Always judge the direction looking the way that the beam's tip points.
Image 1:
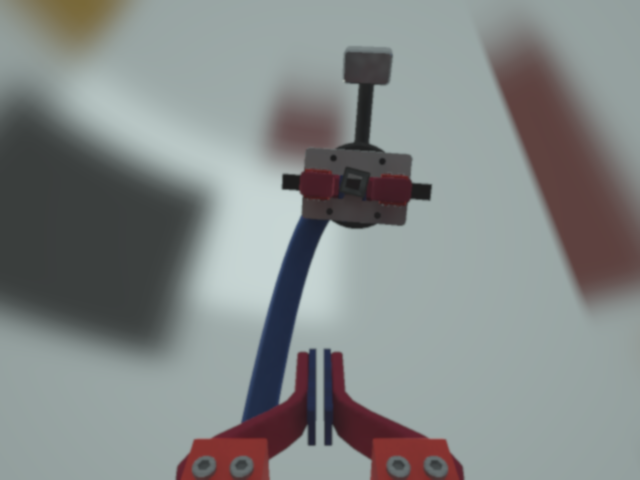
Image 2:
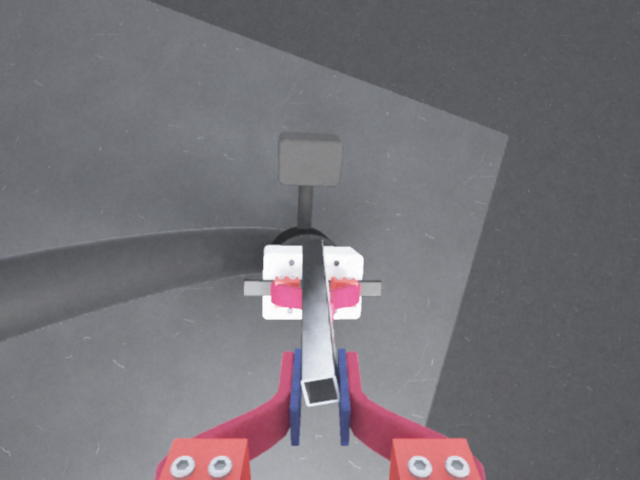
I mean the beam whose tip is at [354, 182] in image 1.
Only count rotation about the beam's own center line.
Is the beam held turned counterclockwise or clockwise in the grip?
counterclockwise

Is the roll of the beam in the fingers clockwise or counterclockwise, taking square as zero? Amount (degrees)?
counterclockwise, 11 degrees
